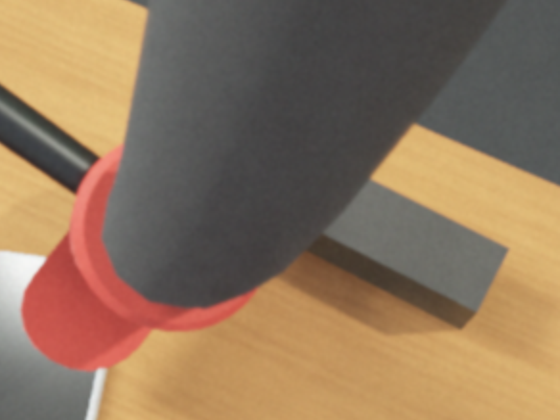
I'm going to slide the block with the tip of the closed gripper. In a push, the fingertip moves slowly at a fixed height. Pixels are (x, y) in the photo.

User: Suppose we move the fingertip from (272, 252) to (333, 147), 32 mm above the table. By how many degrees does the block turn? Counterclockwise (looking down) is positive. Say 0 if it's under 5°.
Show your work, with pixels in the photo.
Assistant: In the photo, it goes mostly up.
The center of mass is at (392, 245). Projected to the push's height, it's at (393, 239).
The push's line passes left of the center of mass.
Pushing up, left of the center of mass, turns it clockwise.
Answer: -44
